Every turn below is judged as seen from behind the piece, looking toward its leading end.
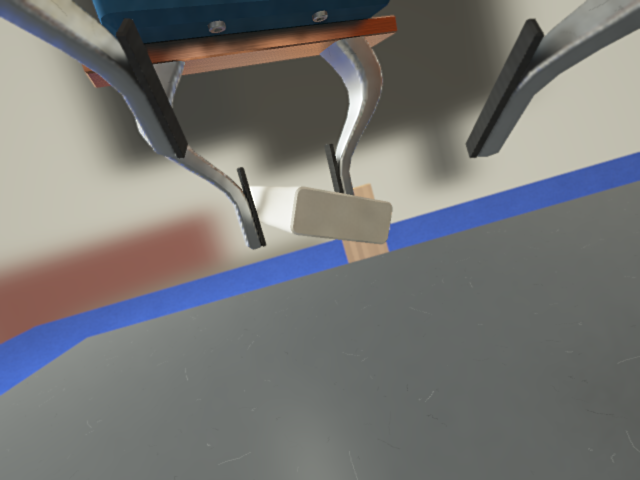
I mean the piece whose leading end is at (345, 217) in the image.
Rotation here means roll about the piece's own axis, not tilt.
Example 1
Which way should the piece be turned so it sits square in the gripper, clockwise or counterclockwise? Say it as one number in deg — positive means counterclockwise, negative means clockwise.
-25
